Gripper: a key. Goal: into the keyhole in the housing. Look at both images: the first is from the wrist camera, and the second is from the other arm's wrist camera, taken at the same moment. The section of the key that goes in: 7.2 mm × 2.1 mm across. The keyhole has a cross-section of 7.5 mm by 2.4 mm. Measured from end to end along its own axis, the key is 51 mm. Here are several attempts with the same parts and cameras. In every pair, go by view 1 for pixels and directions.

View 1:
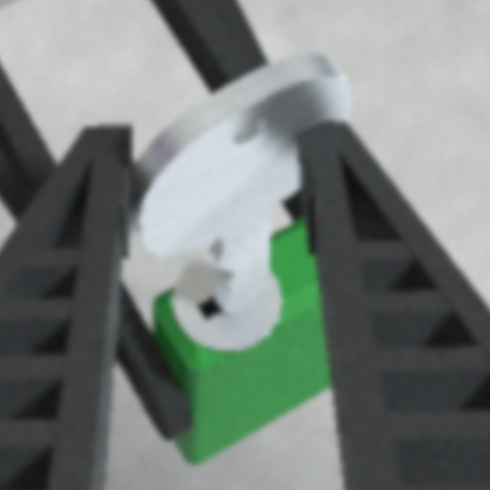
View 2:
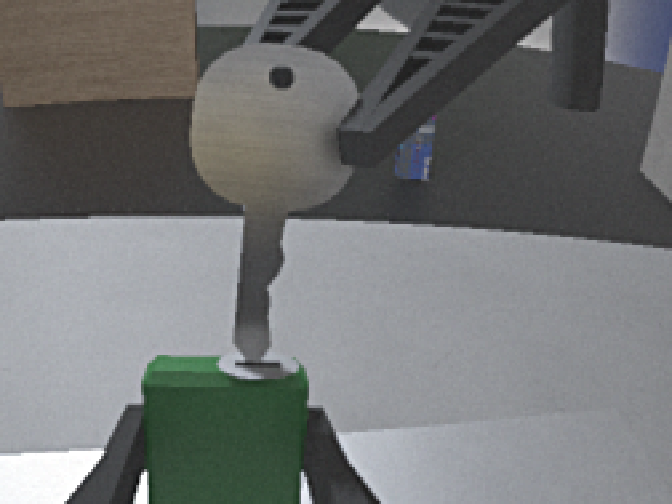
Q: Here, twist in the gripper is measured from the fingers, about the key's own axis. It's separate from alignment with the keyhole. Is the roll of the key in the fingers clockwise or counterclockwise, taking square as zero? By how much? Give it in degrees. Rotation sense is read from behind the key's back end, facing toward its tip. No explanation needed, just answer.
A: 30.4° counterclockwise
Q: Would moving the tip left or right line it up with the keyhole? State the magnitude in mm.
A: 1.4 mm left
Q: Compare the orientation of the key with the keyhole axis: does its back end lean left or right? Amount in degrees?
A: 1.0° left
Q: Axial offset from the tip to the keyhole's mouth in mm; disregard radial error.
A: 0.3 mm

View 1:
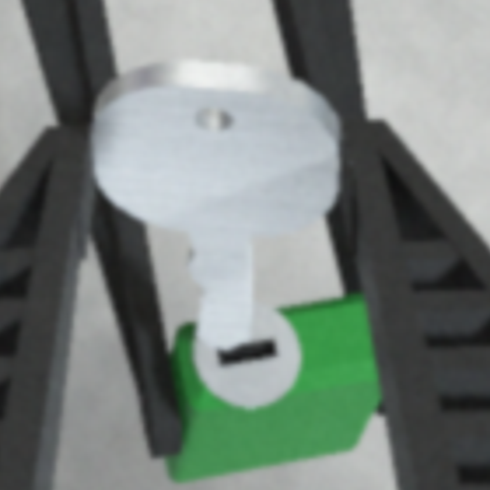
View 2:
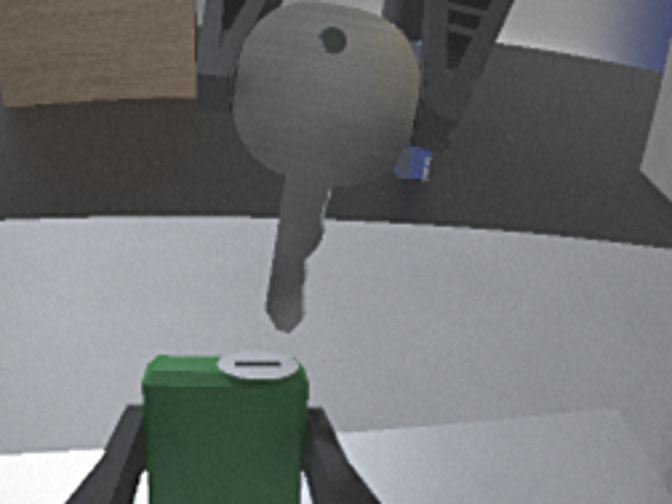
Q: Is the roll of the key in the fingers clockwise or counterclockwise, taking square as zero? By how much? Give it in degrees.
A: 7.0° clockwise
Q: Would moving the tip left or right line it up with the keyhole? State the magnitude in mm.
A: 3.5 mm right
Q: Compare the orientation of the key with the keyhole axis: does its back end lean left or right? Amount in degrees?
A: 9.4° left
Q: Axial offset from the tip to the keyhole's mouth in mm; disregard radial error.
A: 6.0 mm

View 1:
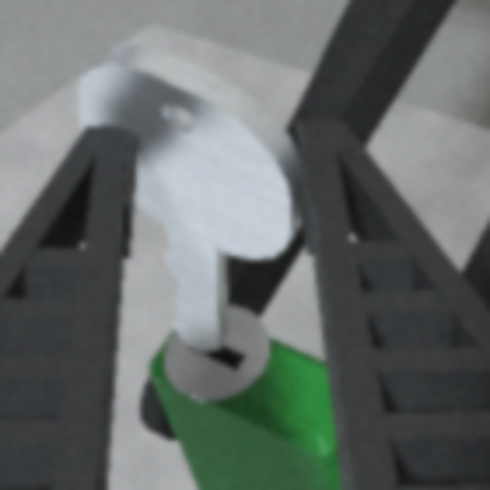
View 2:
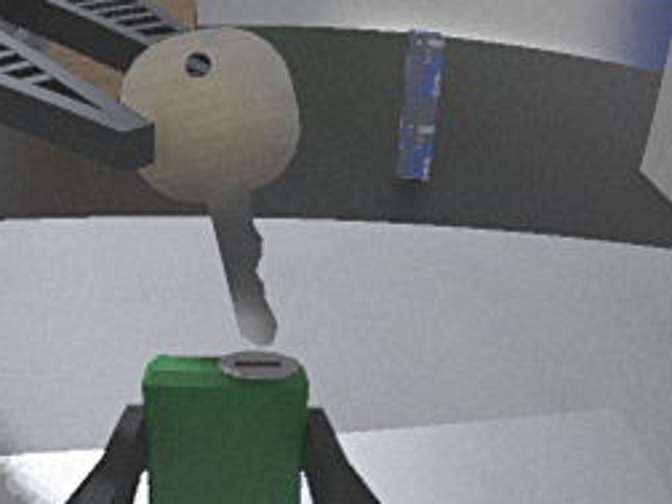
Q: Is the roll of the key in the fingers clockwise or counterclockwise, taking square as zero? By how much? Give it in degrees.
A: 31.6° clockwise
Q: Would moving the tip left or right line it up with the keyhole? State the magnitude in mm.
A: 1.7 mm right
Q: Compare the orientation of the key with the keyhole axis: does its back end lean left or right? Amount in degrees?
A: 9.5° right
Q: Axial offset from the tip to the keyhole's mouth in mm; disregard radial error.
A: 3.0 mm

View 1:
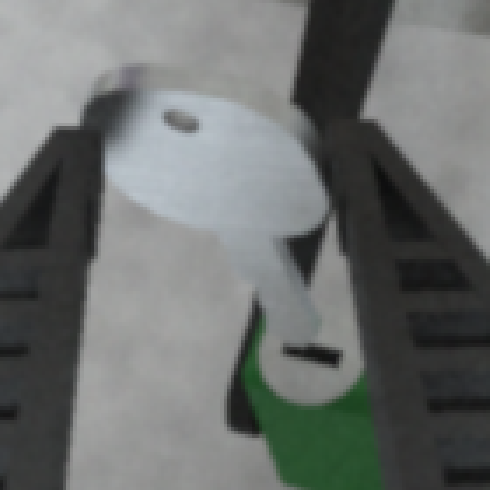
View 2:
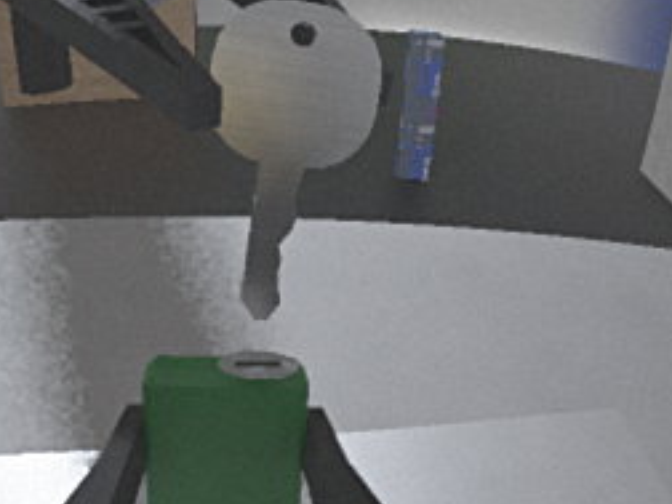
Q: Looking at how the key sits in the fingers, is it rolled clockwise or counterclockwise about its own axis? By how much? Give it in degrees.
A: 18.7° clockwise
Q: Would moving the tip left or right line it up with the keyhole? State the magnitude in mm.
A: 1.2 mm right
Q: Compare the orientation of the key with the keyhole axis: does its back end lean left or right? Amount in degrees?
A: 5.1° left
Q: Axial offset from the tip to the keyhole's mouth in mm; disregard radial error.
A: 7.2 mm

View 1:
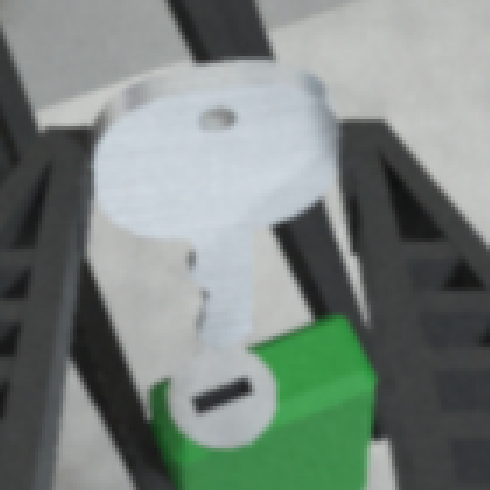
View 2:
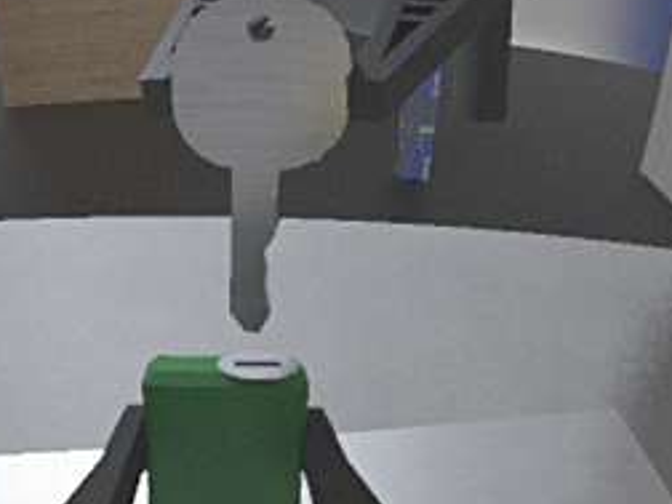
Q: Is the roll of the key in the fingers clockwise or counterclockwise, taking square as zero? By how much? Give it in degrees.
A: 7.2° counterclockwise
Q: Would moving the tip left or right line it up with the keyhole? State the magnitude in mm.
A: 0.0 mm
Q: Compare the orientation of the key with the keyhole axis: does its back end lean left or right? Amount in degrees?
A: 0.2° right
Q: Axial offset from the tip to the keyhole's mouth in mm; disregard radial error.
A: 6.7 mm

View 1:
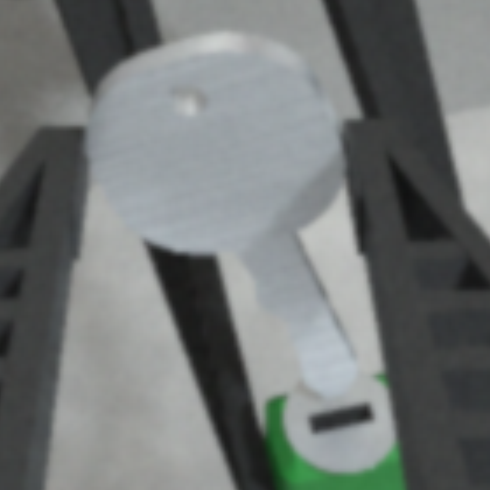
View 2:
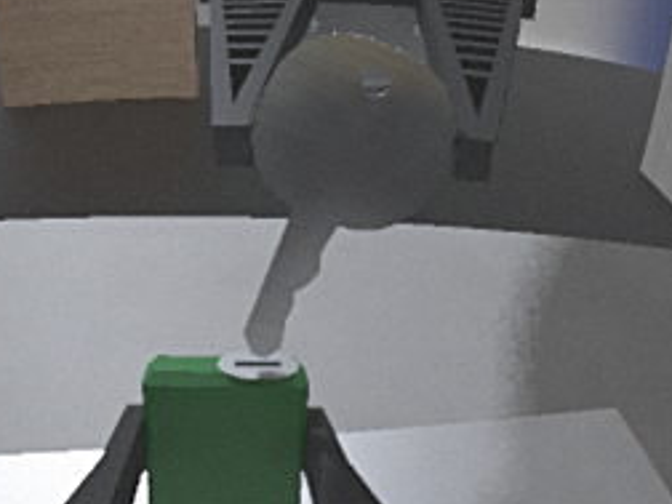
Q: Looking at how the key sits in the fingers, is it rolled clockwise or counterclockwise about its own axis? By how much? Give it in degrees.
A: 2.0° clockwise
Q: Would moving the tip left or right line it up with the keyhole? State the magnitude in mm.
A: 0.6 mm right
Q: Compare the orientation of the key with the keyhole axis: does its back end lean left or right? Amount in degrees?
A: 20.3° left
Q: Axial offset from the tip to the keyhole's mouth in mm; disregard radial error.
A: 2.6 mm
